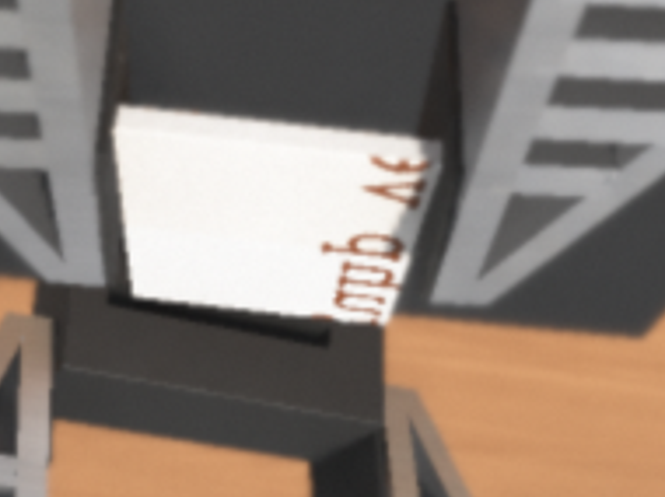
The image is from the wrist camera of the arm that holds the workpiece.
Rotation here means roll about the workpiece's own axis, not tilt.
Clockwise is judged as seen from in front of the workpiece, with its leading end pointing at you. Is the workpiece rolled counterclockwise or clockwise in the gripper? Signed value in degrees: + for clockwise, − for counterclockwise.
-4
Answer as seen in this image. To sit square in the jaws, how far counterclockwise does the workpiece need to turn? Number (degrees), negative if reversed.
4
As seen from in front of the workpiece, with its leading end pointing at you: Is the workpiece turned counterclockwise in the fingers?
Yes
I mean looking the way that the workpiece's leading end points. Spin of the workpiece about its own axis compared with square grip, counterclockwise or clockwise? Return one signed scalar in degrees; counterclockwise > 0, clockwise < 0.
-4
